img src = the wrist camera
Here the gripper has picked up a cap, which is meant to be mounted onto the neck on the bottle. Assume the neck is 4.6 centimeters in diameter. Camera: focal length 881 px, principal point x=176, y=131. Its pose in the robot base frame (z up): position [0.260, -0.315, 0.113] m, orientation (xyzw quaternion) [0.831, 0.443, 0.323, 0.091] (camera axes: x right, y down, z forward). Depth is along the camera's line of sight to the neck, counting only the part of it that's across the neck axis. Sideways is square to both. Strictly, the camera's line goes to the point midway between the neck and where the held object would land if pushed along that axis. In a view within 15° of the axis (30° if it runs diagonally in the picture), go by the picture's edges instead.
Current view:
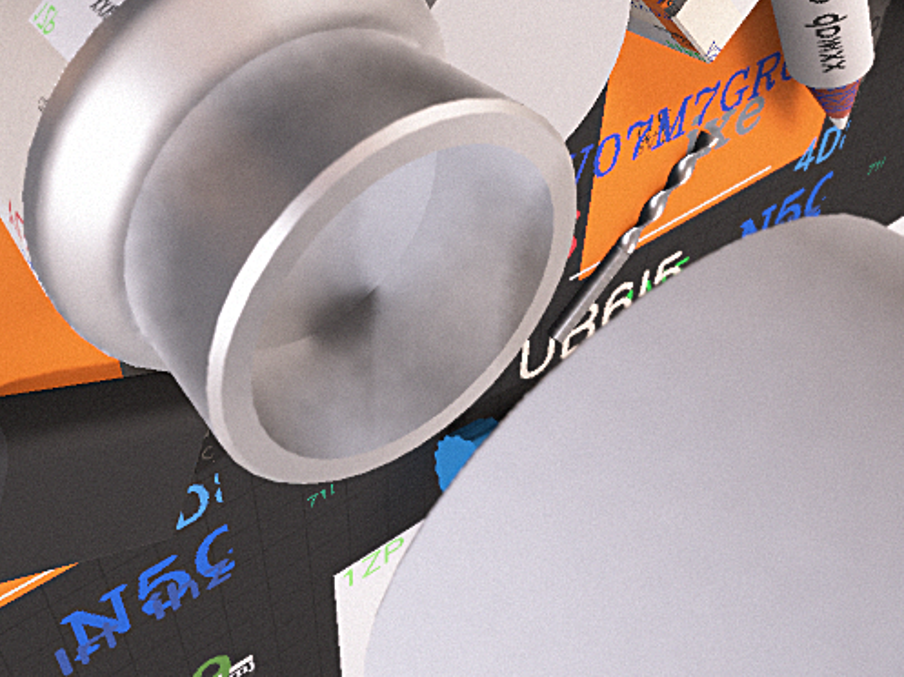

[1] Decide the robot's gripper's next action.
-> Tilt the cap's back end 2° toward the top of the picture, pivoting on its leading end. Move the cap 1 mm toward the bottom of the picture and 2 mm away from the viewer. Then guide it straight on.
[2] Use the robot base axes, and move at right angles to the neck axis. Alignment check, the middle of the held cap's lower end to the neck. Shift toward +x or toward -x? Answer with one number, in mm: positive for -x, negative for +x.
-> -2
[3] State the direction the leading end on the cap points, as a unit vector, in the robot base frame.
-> [0.02, 0.04, -1.00]
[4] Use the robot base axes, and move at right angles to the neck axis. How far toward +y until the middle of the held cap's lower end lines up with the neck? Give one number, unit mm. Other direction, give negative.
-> 0
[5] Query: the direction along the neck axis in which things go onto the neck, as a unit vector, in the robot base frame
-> [0.00, 0.00, -1.00]
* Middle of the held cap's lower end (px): x=649, y=506
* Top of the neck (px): x=412, y=312
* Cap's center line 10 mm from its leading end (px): x=776, y=626
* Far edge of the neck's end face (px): x=493, y=382
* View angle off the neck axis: 58°
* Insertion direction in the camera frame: [-0.46, -0.44, 0.77]
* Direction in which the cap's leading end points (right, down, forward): [-0.42, -0.45, 0.79]
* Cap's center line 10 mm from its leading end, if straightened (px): x=781, y=623
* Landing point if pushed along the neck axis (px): x=410, y=296
